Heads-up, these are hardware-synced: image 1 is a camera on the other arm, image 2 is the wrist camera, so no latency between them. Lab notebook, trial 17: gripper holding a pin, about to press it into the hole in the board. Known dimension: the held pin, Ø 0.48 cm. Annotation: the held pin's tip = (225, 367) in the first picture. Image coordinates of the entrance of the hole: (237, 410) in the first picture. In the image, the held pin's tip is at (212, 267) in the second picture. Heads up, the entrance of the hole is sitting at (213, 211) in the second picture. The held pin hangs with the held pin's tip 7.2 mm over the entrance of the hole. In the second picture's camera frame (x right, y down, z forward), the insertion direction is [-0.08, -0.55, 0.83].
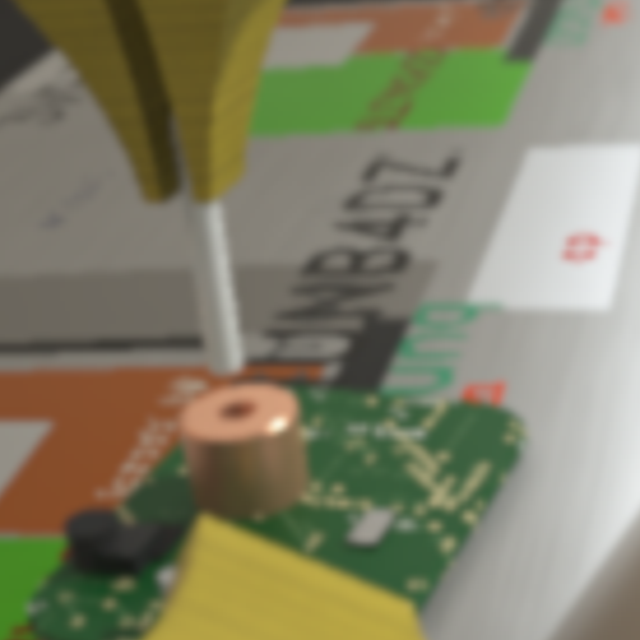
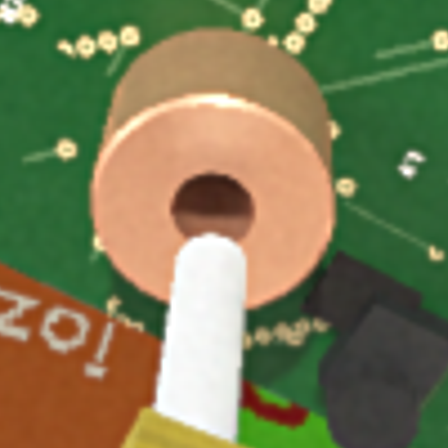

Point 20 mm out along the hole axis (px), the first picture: (215, 283)
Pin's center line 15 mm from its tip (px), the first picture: (210, 270)
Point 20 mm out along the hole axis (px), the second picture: (198, 360)
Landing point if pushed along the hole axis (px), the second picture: (216, 218)
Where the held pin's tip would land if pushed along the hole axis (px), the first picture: (233, 411)
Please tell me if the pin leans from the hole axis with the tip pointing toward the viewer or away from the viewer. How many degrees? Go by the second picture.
1° away
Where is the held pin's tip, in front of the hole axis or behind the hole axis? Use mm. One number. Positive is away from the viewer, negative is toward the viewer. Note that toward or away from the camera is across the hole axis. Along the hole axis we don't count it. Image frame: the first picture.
-0.2
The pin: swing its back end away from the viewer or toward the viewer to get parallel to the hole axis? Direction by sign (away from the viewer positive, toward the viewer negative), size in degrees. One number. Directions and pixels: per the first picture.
0
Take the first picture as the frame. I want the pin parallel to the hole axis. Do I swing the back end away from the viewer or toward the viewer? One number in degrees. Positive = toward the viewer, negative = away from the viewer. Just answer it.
0
